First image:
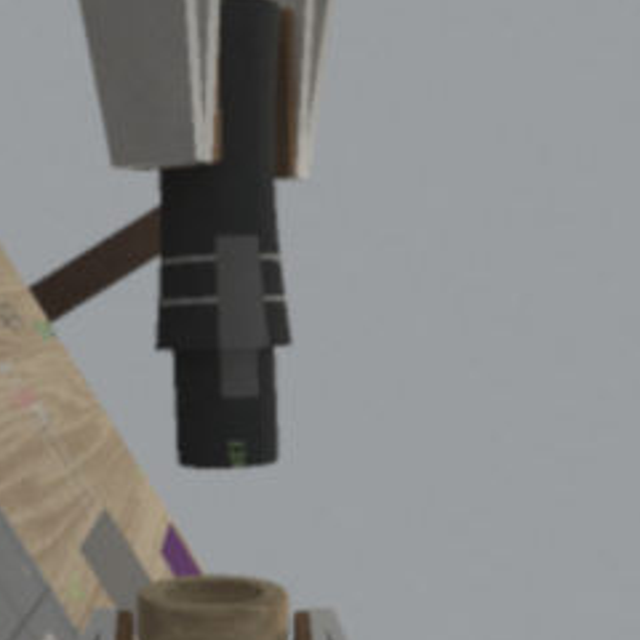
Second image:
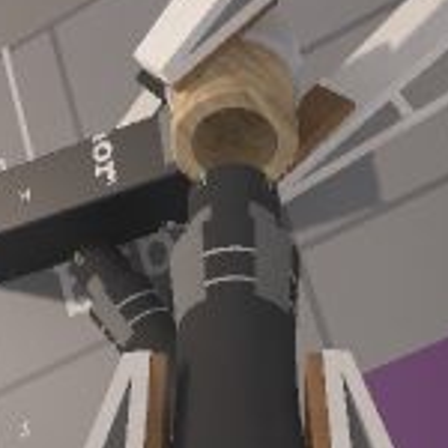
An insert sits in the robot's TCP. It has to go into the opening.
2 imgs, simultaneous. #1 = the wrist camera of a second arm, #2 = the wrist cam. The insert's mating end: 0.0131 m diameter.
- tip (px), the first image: (228, 463)
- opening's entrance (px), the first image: (213, 591)
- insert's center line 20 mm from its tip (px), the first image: (221, 306)
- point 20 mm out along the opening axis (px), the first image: (213, 438)
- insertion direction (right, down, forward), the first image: [0.00, 1.00, 0.08]
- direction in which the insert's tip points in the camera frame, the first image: [0.04, 1.00, 0.06]
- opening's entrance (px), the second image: (234, 144)
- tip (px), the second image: (234, 196)
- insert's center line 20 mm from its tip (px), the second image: (235, 292)
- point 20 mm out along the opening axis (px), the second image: (236, 221)
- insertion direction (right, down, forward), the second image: [0.04, -0.56, 0.83]
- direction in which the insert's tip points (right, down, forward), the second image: [0.04, -0.60, 0.80]
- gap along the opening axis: 16.9 mm
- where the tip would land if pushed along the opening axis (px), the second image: (232, 132)
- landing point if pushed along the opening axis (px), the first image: (228, 593)

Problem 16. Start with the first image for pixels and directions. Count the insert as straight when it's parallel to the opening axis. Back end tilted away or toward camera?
away

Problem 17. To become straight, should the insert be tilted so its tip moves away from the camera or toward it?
It should be tilted so its tip moves away from the camera.
